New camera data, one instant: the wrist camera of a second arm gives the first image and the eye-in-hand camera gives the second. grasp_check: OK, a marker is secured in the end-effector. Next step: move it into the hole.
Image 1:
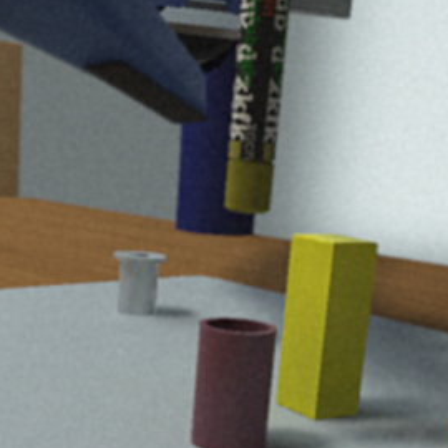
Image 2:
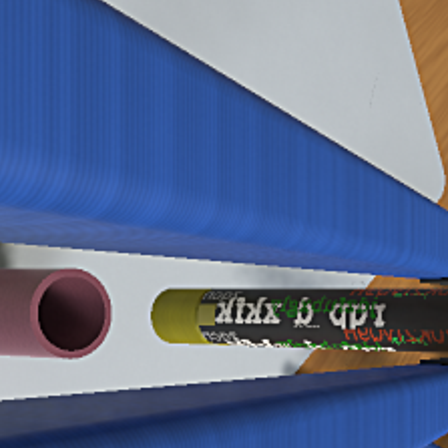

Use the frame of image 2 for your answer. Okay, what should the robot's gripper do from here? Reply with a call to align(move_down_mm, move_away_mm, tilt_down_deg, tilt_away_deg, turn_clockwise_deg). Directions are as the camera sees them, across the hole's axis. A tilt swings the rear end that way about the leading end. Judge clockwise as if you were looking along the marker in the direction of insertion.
align(0.0, 1.3, 0, 0, 0)
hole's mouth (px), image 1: [238, 325]
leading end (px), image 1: [247, 211]
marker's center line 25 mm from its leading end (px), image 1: [255, 118]
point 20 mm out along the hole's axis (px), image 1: [244, 255]
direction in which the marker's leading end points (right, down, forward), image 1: [-0.08, 0.97, 0.25]
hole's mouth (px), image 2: [73, 313]
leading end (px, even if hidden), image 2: [169, 315]
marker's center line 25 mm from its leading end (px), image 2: [258, 317]
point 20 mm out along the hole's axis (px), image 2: [134, 314]
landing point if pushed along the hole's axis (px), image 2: [68, 313]
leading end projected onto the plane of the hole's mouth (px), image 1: [237, 324]
